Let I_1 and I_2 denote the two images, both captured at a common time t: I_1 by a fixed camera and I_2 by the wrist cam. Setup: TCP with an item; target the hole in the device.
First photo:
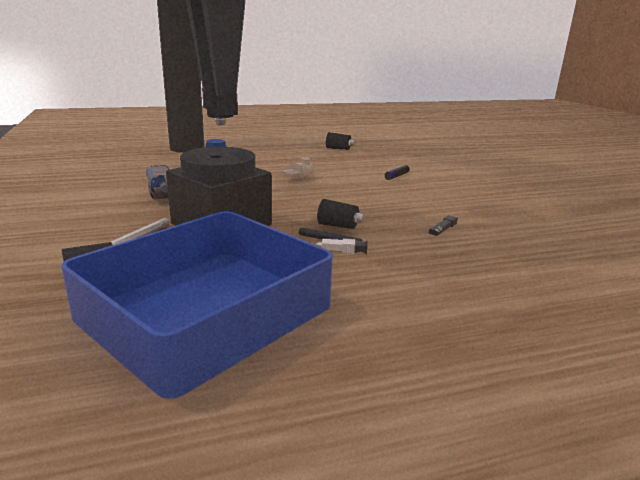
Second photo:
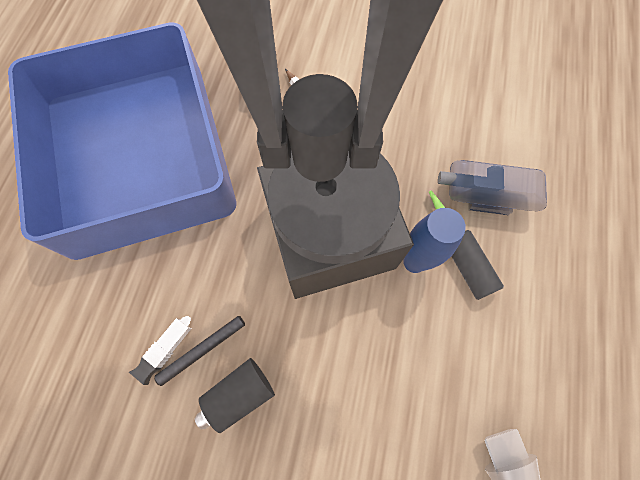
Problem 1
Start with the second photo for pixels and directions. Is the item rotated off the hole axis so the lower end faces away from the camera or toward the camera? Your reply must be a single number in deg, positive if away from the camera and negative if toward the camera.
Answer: 0

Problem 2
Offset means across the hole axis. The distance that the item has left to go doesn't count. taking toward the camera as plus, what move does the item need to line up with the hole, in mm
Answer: -5 mm

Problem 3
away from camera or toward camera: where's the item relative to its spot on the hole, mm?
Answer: toward camera, 5 mm
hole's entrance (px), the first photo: [216, 156]
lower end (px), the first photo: [220, 124]
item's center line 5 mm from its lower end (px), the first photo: [220, 118]
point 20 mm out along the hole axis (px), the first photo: [214, 133]
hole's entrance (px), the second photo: [326, 186]
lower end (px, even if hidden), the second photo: [319, 166]
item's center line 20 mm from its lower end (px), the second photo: [319, 139]
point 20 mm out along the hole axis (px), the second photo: [326, 165]
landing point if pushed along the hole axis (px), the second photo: [319, 194]
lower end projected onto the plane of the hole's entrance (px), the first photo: [222, 156]

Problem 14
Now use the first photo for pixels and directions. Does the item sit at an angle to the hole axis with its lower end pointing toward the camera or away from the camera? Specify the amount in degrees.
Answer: 0 deg
